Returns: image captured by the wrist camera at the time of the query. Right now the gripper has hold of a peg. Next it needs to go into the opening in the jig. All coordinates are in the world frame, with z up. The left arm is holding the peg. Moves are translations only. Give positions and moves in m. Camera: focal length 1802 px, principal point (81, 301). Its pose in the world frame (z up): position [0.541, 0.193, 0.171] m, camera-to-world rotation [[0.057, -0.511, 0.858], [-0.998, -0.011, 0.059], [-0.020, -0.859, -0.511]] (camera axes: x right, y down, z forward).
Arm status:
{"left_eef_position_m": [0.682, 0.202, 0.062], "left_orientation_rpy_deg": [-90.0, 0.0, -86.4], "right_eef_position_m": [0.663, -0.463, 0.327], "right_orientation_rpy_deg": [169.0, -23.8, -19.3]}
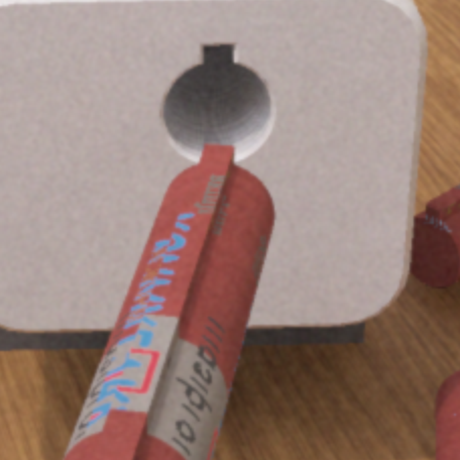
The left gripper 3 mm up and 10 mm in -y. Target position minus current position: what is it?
[0.000, -0.010, 0.003]
